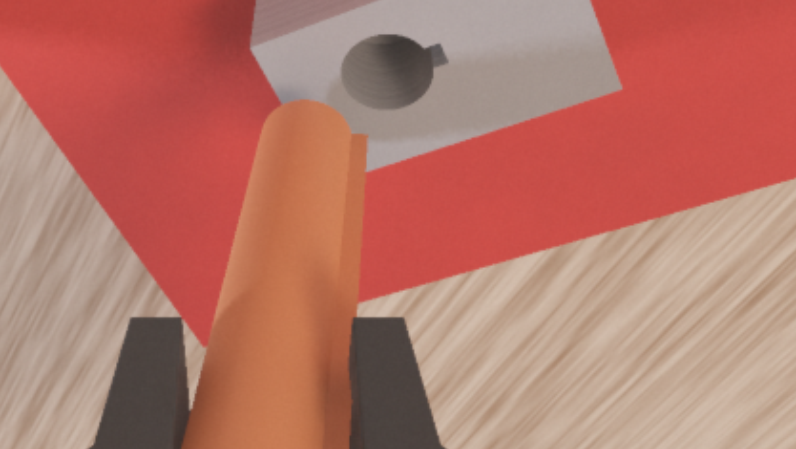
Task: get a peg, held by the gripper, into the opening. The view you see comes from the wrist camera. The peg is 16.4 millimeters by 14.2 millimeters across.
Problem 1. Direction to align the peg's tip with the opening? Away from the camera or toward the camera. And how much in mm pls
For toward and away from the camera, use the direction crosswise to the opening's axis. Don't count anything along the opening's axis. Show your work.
Leading end at x=307, y=137, opening at x=386, y=72
Gap along the axis ≈ 7.4 mm
Pushed straight in, it lands at x=308, y=108
Its miss has a component of 35.2 px away from the camera
Scale that way ≈ 5.12 px/mm
Offset = 35.2 / 5.12 = 6.9 mm
Answer: Toward, 6.9 mm
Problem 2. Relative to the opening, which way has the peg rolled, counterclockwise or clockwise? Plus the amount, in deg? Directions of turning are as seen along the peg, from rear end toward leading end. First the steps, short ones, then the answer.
Across its leading end, its midline runs from x=260, y=133 to x=354, y=141
Matched to the opening, that would run from x=264, y=151 to x=350, y=122
So it's rolled about 26° clockwise
Answer: Clockwise, 26 deg
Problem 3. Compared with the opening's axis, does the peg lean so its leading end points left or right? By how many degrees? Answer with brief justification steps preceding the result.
Leading end at x=307, y=137
50 mm back along its center line: x=268, y=365
If it were straight, that would be at x=296, y=414
The difference has a component of 25.0 px left
At about 8.93 px/mm, that's 25.0 / 8.93 = 2.8 mm
Its rear end leans asin(2.8 / 50) = 3° that way, so its leading end points right
Answer: Right, 3 deg
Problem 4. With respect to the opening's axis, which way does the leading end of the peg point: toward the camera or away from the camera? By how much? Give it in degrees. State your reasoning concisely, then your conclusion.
Leading end at x=307, y=137
50 mm back along its center line: x=268, y=365
If it were straight, that would be at x=296, y=414
The difference has a component of 43.4 px toward the camera
At about 5.93 px/mm, that's 43.4 / 5.93 = 7.3 mm
Its rear end leans asin(7.3 / 50) = 8° that way, so its leading end points away from the camera
Answer: Away, 8 deg
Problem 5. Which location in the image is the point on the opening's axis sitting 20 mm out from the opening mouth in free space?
x=392, y=154
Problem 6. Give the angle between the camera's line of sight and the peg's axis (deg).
30 deg
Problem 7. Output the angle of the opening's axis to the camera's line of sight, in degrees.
35 deg
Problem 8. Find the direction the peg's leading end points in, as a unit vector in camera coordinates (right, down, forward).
[0.12, -0.39, 0.91]
